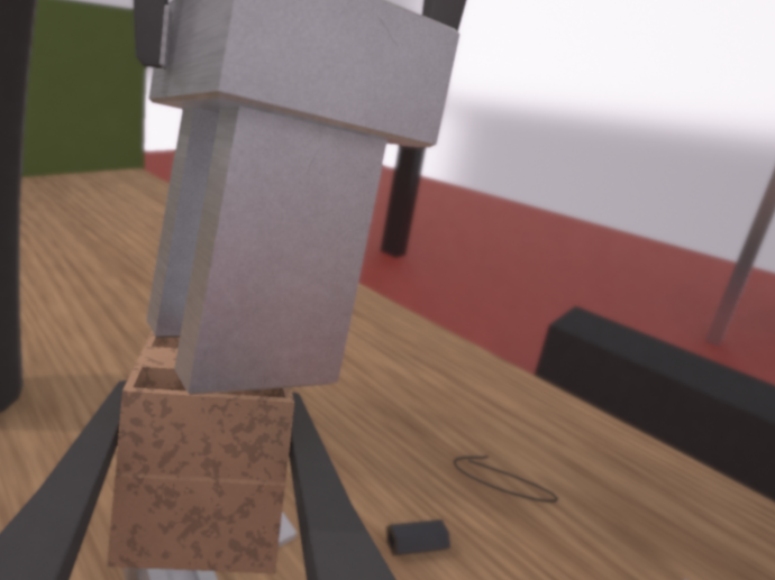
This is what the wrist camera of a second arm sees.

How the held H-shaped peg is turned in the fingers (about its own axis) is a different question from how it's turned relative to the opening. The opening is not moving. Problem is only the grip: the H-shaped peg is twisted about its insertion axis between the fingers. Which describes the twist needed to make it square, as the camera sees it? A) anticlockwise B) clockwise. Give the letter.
B
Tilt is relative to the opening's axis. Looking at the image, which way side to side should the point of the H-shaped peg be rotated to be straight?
Right
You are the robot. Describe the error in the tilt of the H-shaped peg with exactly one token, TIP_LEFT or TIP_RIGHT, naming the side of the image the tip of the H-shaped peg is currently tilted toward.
TIP_LEFT
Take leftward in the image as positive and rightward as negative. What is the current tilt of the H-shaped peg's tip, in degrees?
4.5°
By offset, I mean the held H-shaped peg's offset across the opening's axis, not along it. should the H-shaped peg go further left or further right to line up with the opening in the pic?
further left
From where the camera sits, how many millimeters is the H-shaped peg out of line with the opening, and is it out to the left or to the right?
6 mm, to the right
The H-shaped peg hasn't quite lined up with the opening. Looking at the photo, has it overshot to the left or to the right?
It has overshot to the right.
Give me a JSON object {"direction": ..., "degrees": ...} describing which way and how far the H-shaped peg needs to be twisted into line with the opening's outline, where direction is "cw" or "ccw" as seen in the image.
{"direction": "cw", "degrees": 23.3}
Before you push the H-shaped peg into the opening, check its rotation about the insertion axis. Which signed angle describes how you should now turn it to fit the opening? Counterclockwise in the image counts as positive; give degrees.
-23.3°
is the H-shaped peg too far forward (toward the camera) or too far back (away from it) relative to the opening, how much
too far forward, 25 mm
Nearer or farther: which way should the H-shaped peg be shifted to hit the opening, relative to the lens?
Farther
